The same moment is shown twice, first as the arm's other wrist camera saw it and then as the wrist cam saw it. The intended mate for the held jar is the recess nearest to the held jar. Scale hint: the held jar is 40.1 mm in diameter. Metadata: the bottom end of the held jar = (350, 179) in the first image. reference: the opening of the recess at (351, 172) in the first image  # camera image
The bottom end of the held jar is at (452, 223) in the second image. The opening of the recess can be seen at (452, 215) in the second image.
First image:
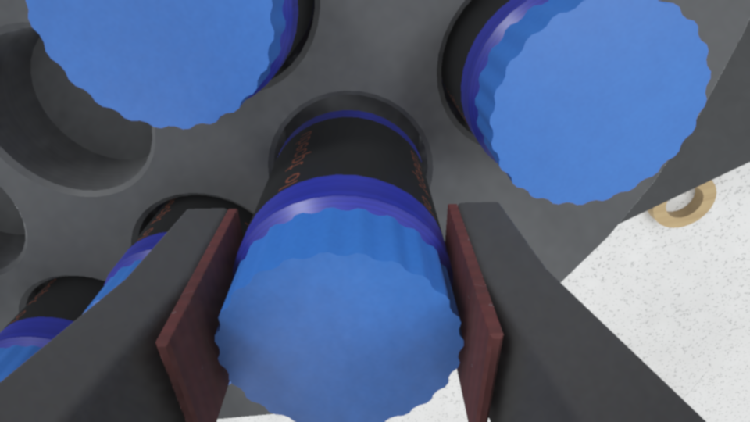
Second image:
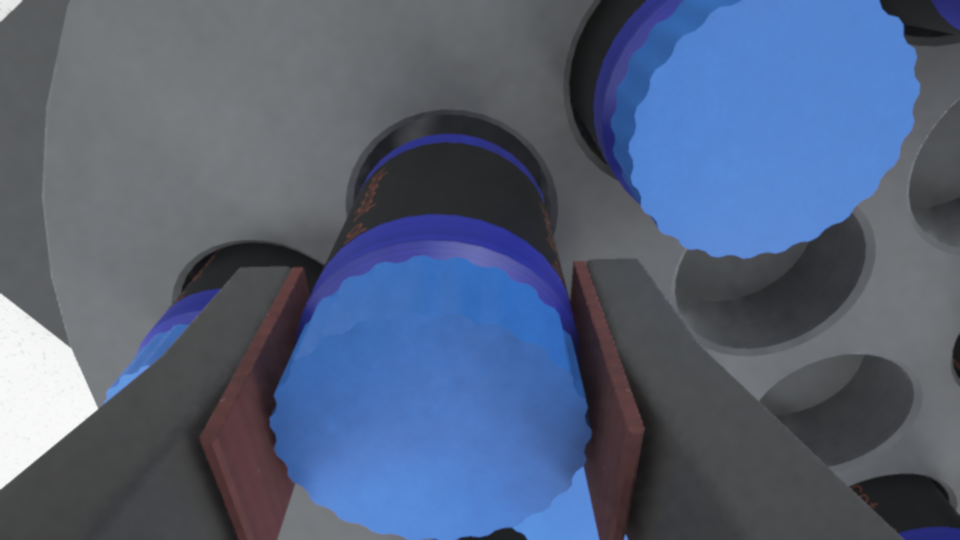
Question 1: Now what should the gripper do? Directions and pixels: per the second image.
It's lined up and straight, so guide it straight in.
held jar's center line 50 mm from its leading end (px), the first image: (343, 305)
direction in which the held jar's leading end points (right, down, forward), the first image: [-0.02, -0.51, 0.86]
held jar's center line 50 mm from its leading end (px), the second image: (437, 383)
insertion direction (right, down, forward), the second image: [0.00, -0.51, 0.86]
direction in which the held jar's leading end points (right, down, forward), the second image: [0.00, -0.51, 0.86]
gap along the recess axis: 4.0 mm
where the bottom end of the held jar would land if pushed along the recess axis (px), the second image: (452, 215)
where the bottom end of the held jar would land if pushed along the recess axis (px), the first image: (350, 173)

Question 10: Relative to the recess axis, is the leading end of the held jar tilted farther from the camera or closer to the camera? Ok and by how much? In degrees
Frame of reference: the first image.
0°

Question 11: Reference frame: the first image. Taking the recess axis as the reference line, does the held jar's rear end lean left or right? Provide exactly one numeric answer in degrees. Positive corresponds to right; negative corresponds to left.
0
